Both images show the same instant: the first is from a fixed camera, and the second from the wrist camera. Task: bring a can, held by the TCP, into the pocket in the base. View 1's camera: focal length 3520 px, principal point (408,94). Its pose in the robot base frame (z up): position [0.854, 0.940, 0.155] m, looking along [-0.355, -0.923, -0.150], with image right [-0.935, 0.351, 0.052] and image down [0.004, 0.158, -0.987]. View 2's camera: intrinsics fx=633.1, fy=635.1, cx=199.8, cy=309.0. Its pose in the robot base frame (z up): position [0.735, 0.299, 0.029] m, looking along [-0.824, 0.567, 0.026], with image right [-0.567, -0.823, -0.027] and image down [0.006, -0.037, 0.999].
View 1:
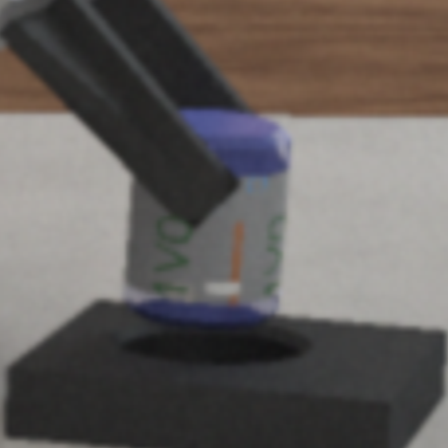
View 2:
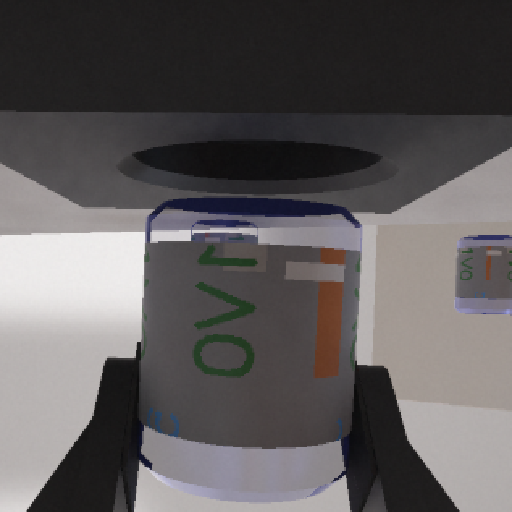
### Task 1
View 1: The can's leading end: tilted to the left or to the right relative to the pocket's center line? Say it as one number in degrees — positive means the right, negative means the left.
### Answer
-1.7
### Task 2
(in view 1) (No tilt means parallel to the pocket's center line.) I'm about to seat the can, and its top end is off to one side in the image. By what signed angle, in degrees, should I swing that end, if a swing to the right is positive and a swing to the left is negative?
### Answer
-1.7°
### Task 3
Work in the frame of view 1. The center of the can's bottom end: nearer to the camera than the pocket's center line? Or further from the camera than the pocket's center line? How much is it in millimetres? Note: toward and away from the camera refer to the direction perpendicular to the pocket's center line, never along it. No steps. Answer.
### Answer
further, 0.4 mm
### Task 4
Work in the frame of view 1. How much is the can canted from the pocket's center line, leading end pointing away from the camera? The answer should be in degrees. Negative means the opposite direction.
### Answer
1.5
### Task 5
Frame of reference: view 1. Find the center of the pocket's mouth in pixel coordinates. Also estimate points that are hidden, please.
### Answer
(211,341)
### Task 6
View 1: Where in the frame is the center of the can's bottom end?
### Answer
(200,313)
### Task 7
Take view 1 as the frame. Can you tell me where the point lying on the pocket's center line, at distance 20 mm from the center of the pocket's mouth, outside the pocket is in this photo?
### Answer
(215,233)
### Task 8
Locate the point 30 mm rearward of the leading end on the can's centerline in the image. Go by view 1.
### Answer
(212,151)
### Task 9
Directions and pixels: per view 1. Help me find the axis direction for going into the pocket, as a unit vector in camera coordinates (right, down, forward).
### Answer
[-0.05, 0.99, 0.15]
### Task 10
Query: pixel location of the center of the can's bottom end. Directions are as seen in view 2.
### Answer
(253,208)
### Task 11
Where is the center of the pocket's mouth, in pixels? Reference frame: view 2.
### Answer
(255,173)
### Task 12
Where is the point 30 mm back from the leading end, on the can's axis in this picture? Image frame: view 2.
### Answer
(242,431)
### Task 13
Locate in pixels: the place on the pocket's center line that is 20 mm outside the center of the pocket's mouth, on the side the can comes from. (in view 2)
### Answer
(250,320)
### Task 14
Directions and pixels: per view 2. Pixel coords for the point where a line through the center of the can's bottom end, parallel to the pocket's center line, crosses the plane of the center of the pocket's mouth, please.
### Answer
(254,170)
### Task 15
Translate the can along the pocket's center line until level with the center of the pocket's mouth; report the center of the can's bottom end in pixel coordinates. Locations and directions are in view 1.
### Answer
(198,340)
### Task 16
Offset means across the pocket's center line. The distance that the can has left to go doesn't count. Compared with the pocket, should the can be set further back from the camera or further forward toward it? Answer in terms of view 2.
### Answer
Further back
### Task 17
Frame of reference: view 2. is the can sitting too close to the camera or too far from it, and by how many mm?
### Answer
too close to the camera, 2.3 mm
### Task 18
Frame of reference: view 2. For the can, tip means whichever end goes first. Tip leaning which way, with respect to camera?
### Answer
Toward the camera.
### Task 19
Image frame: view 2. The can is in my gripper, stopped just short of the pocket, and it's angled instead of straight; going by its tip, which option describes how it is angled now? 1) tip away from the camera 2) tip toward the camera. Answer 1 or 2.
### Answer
2
